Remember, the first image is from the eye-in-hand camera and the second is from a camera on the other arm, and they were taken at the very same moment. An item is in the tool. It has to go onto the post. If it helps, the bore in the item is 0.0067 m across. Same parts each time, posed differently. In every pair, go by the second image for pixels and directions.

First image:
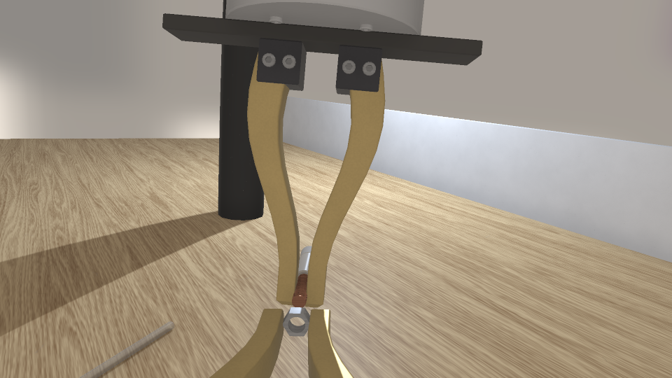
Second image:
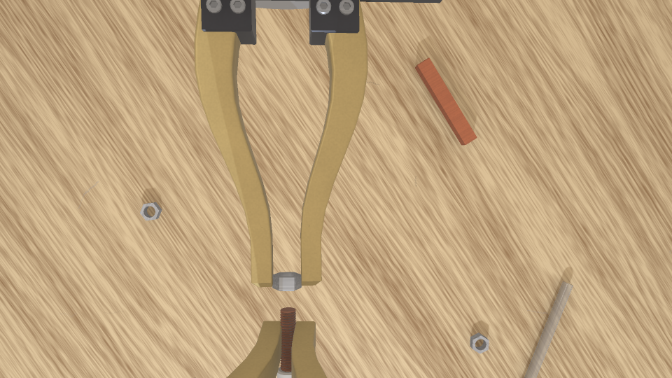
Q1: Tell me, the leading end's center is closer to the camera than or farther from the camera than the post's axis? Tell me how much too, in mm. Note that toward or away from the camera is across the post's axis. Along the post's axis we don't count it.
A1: farther, 3 mm
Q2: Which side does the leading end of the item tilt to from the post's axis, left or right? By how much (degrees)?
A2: left, 1°
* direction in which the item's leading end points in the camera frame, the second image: [-0.01, 1.00, 0.03]

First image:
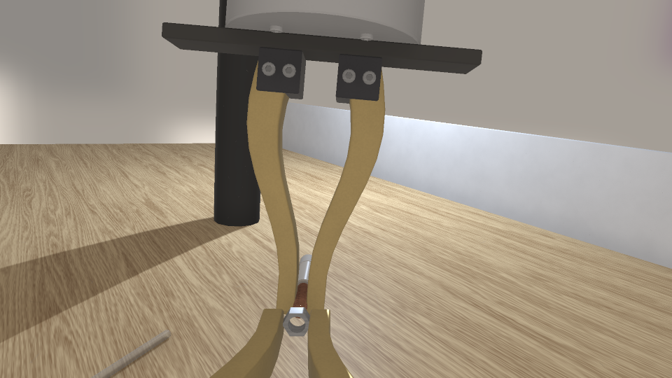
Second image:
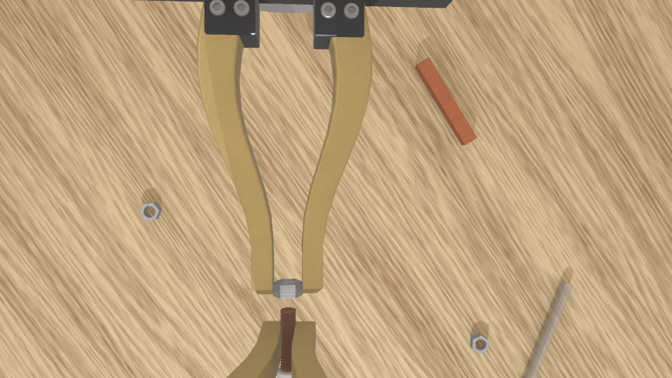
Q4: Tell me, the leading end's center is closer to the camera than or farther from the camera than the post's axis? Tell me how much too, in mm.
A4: 0 mm
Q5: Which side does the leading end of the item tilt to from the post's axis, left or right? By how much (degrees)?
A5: 0°
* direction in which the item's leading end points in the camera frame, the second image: [0.00, 1.00, 0.04]

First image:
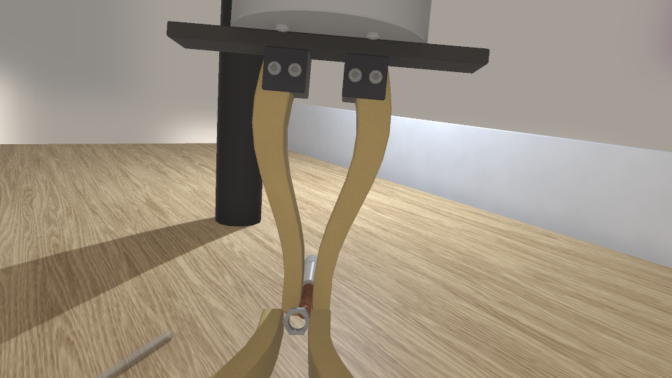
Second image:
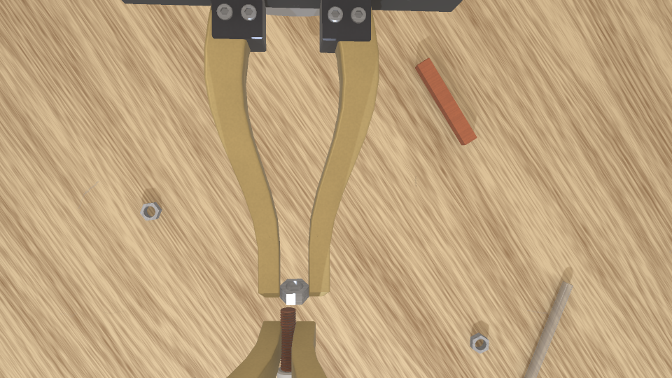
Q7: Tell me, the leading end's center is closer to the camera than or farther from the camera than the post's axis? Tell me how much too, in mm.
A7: farther, 1 mm
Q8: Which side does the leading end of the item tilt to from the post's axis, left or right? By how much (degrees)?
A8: 0°
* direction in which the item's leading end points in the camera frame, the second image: [-0.03, 0.92, 0.38]

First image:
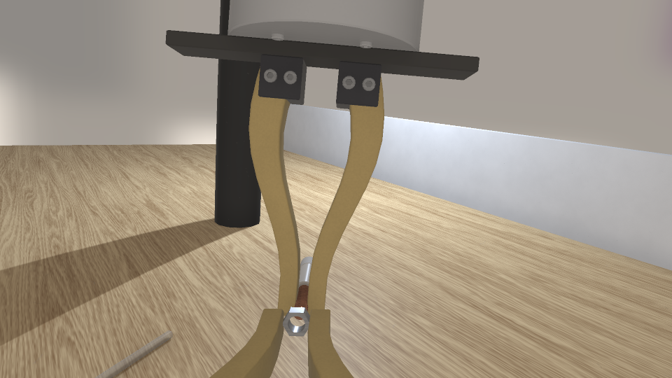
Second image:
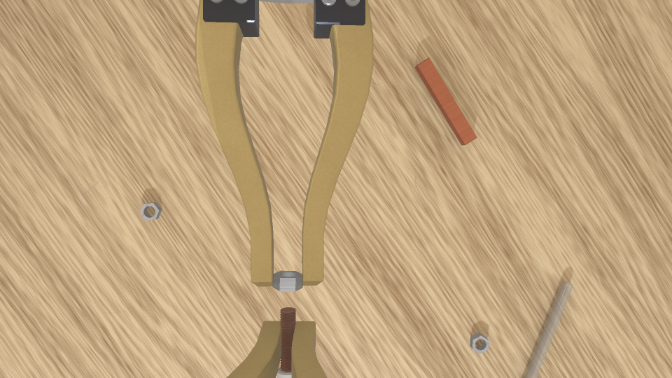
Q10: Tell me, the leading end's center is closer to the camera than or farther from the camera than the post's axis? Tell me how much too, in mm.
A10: closer, 2 mm
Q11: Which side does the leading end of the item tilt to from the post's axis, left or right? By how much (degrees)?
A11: left, 3°
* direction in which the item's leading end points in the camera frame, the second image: [-0.05, 1.00, 0.08]
